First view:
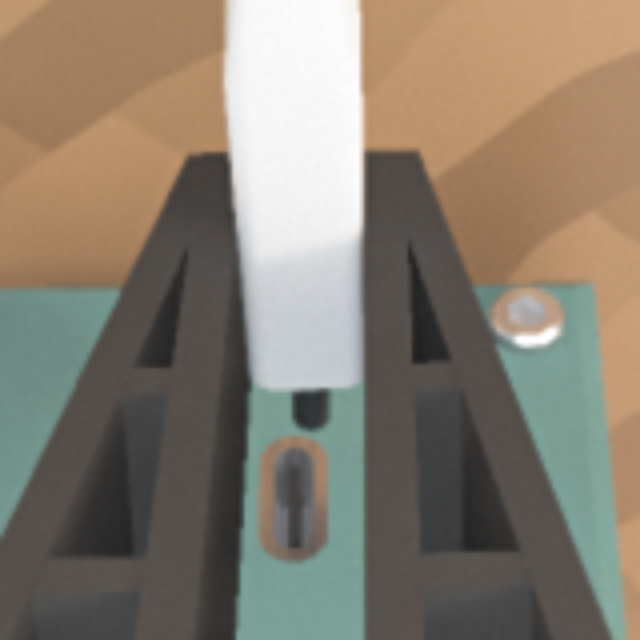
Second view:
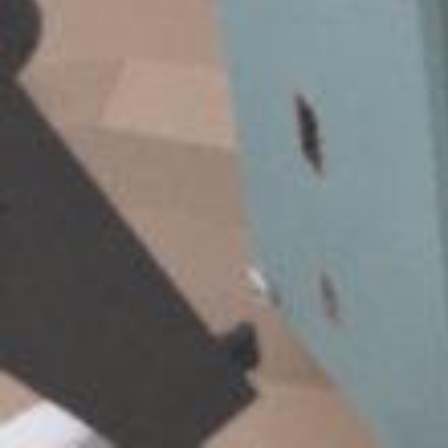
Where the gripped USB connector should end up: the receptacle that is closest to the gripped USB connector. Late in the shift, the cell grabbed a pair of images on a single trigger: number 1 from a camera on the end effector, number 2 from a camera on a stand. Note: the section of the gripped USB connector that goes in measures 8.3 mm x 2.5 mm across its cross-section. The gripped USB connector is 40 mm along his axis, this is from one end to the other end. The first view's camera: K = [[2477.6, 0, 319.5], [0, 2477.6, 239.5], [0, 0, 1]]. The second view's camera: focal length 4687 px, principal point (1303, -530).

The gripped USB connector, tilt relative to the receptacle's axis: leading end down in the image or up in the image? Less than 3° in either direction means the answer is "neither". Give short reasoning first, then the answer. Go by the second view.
Leading end at (255, 341)
20 mm back along its center line: (109, 424)
If it were straight, that would be at (108, 422)
The difference has a component of 2.0 px down in the image
At about 8.32 px/mm, that's 2.0 / 8.32 = 0.2 mm
Its rear end leans asin(0.2 / 20) = 1° that way, so its leading end points up in the image
So: neither

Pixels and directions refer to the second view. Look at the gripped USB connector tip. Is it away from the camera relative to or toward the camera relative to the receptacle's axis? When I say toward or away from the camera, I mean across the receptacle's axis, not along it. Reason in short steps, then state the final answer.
The second view: leading end at (255, 341), receptacle at (329, 298)
The first view: leading end at (311, 383), receptacle at (293, 497)
Let g be the gap along the axis, d the offset away from the second view's camera, and s the offset downward in the second view
s ≈ 0.2 mm
In the second view it looks 10.2 mm out along the axis: 0.97 g + 0.26 d = 10.2
In the first view it looks 1.5 mm across the axis (right is positive): 0.6 d - 0.8 s = 1.5
Solving: g = 9.8 mm, d = 2.8 mm
So: Away

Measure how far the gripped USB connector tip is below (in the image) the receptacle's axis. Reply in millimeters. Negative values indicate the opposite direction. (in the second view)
+0.2
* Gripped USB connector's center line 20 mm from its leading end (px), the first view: (301, 184)
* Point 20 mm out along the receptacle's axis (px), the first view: (286, 316)
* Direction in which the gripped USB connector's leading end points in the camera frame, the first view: [0.03, 0.66, 0.75]
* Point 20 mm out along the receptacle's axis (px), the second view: (184, 378)
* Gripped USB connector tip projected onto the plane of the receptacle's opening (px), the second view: (325, 303)
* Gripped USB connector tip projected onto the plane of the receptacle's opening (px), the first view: (314, 468)
